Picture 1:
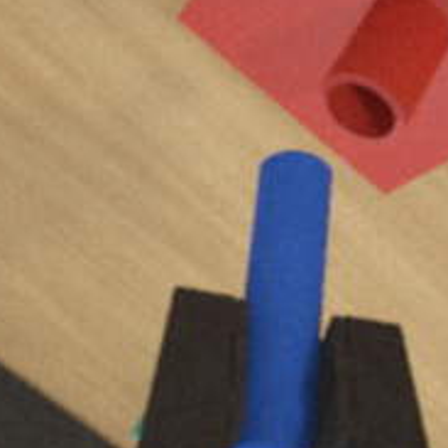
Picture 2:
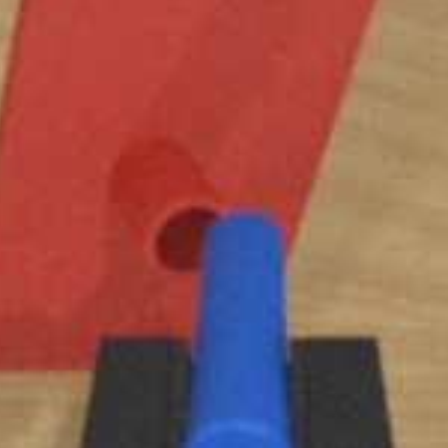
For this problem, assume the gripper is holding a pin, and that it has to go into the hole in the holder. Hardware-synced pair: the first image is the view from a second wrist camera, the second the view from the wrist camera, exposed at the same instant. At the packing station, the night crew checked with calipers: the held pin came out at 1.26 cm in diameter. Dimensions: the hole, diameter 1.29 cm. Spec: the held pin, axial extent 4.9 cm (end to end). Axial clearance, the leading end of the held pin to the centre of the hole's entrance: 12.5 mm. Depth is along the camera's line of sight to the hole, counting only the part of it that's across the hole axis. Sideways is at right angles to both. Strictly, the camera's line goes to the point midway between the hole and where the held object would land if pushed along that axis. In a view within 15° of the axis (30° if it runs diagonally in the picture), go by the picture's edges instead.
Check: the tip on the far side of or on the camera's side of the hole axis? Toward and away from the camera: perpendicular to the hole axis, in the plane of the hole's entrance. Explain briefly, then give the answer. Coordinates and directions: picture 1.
Picture 1: tip at [296, 167], hole at [360, 111]
Picture 2: tip at [243, 242], hole at [191, 239]
Let g be the gap along the axis, d the offset away from picture 1's camera, and s the offset to the right in picture 1
s ≈ -4.5 mm
In picture 1 it looks 13.5 mm out along the axis: 0.77 g + 0.64 d + 0.01 s = 13.5
In picture 2 it looks 4.7 mm out along the axis: 0.6 g - 0.72 d - 0.36 s = 4.7
Solving: g = 12.5 mm, d = 6.1 mm
Final answer: far side
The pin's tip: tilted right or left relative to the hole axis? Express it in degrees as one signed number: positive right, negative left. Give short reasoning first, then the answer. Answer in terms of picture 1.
Tip at [296, 167]
30 mm back along its center line: [280, 334]
If it were straight, that would be at [210, 307]
The difference has a component of 73.4 px right
At about 6.53 px/mm, that's 73.4 / 6.53 = 11.2 mm
Its rear end leans asin(11.2 / 30) = 22° that way, so its tip points left
Final answer: -22
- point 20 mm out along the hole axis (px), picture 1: [310, 196]
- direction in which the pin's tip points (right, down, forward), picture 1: [0.09, -0.88, 0.46]
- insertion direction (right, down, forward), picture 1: [0.44, -0.74, 0.50]
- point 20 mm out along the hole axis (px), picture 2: [232, 305]
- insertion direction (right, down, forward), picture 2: [-0.37, -0.50, 0.78]
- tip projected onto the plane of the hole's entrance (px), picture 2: [216, 204]
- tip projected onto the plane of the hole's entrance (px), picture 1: [326, 117]
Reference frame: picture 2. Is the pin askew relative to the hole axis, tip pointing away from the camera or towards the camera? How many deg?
11 degrees away
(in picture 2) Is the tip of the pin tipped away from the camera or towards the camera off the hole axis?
away
